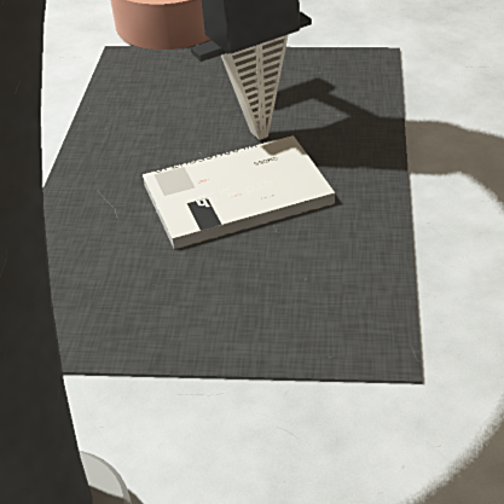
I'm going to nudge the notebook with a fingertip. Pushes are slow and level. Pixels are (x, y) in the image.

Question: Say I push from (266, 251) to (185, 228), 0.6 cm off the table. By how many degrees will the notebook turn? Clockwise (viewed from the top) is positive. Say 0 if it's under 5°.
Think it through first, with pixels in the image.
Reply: In the image, it goes mostly left.
The center of mass is at (237, 189).
The push's line passes below the center of mass.
Pushing left, below the center of mass, turns it clockwise.
Answer: 15
